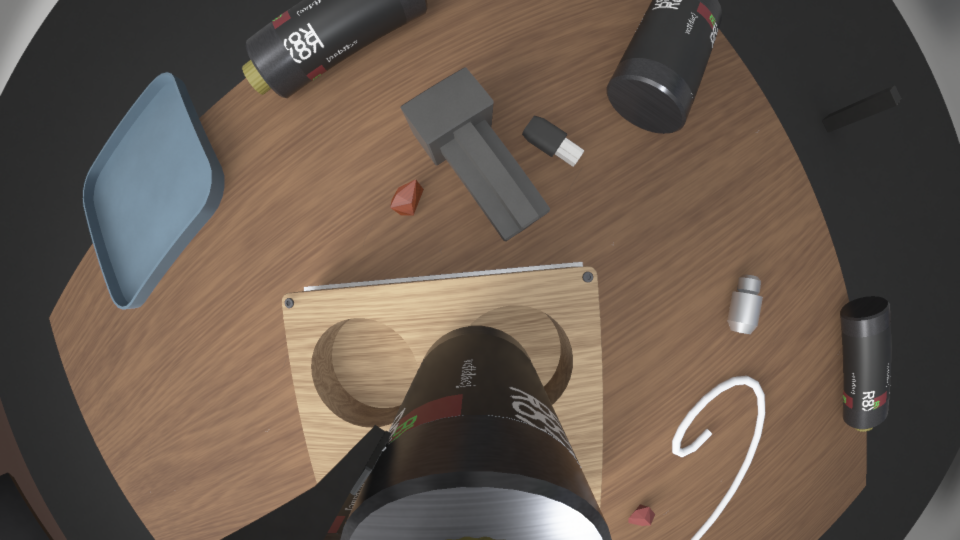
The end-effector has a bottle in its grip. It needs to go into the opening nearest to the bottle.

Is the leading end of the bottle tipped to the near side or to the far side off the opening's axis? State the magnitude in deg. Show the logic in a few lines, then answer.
Leading end at [476, 380]
50 mm back along its center line: [476, 426]
If it were straight, that would be at [475, 419]
The difference has a component of 7.6 px to the far side
At about 2.43 px/mm, that's 7.6 / 2.43 = 3.1 mm
Its back end leans asin(3.1 / 50) = 4° that way, so its leading end points to the near side
So: Near side, 4°

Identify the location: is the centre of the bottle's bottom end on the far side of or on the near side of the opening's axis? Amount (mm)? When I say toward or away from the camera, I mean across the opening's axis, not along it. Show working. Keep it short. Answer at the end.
Leading end at [476, 380], opening at [514, 364]
Gap along the axis ≈ 2.9 mm
Pushed straight in, it lands at [476, 378]
Its miss has a component of 7.5 px to the far side
Scale that way ≈ 1.89 px/mm
Offset = 7.5 / 1.89 = 4.0 mm
So: Far side, 4.0 mm

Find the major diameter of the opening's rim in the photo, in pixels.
119 px

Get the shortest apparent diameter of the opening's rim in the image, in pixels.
113 px

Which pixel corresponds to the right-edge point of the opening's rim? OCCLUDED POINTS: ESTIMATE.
[572, 354]

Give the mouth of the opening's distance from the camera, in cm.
18.7 cm

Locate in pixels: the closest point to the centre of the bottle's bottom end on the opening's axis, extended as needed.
[515, 366]
